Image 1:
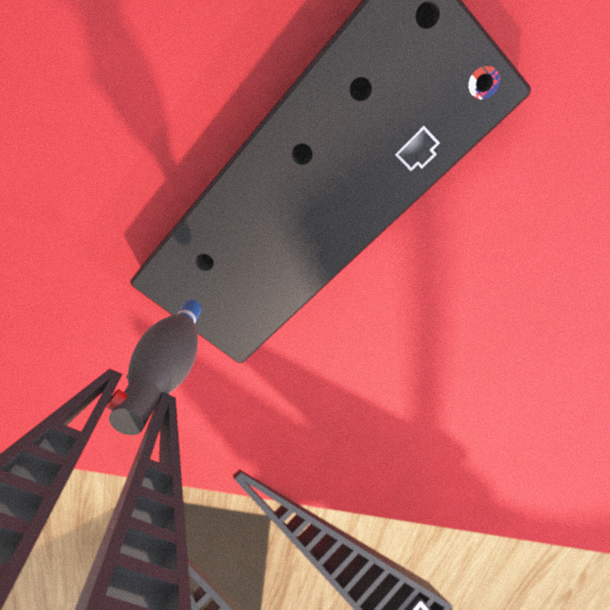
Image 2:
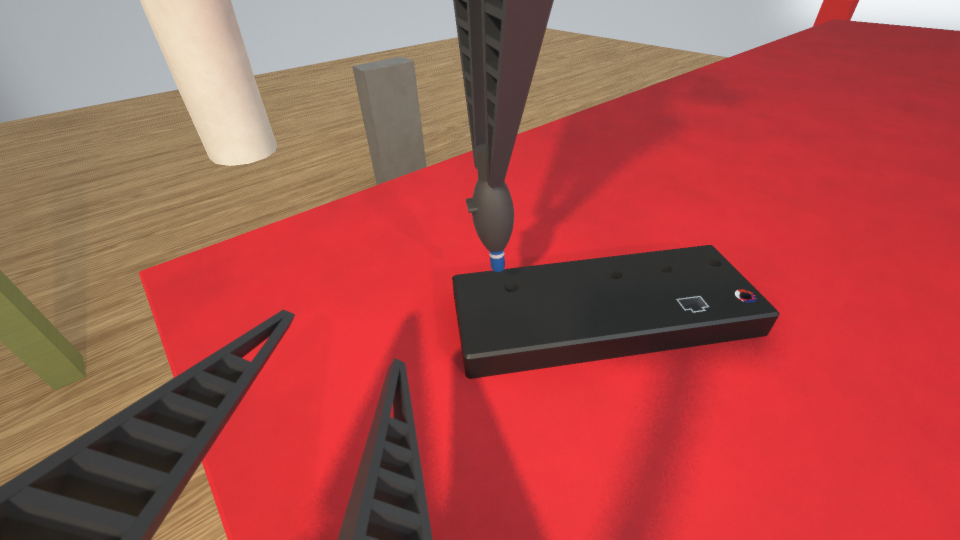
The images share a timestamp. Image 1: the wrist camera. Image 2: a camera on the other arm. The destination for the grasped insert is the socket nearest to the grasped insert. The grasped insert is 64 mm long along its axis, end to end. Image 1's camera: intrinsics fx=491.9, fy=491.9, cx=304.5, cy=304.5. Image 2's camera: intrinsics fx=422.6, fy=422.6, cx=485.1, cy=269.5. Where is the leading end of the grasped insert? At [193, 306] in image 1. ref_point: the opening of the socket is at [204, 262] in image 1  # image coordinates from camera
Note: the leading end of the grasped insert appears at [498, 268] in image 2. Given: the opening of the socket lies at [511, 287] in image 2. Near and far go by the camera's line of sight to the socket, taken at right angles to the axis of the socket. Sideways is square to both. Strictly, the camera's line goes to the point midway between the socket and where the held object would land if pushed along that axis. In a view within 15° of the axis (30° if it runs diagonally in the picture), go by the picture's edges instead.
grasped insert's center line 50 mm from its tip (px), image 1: [145, 389]
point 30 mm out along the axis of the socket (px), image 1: [187, 296]
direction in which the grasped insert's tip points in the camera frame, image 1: [0.10, -0.51, 0.86]
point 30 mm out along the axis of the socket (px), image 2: [512, 242]
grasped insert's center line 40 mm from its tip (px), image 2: [491, 198]
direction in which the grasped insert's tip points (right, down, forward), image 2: [0.09, 0.79, 0.61]
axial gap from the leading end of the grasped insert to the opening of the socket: 19.1 mm
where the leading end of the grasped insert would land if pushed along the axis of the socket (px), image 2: [498, 296]
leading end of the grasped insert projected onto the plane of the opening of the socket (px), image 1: [203, 284]

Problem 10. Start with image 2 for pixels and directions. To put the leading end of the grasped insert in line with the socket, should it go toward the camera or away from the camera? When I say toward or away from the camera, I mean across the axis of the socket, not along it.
away

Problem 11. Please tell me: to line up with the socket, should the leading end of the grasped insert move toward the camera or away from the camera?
away

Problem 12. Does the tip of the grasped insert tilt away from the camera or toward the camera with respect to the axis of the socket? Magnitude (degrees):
toward, 1°

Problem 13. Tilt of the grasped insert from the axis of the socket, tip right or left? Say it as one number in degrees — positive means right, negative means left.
4

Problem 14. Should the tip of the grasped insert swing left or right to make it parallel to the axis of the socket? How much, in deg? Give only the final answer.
left, 4°

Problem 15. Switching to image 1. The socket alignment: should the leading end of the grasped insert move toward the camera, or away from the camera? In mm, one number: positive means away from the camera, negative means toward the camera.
-9.6

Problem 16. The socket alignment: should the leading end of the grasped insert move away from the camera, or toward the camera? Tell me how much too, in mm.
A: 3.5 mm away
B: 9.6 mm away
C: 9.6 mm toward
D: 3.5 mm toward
C
